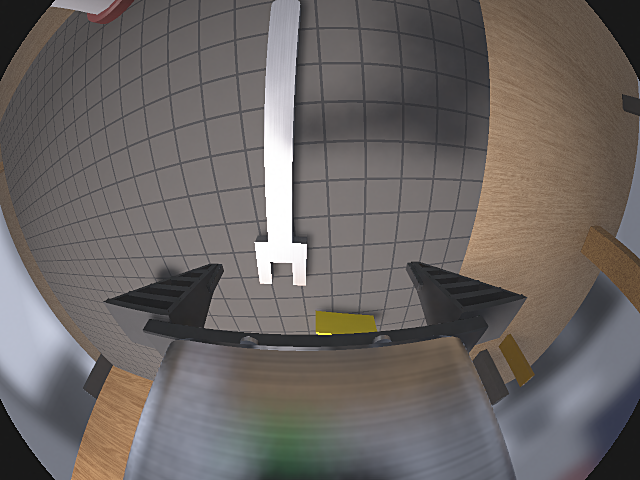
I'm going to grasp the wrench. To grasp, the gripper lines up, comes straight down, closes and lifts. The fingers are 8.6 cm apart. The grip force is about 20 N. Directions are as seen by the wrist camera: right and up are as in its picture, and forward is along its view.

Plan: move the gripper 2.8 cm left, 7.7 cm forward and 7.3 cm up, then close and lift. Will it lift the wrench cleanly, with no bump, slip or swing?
Yes.

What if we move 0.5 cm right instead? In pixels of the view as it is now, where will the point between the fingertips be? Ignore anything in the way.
[325, 267]

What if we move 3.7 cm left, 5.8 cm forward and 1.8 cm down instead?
[265, 281]

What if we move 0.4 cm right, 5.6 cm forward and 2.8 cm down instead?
[322, 296]

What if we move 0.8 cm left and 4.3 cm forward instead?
[304, 259]
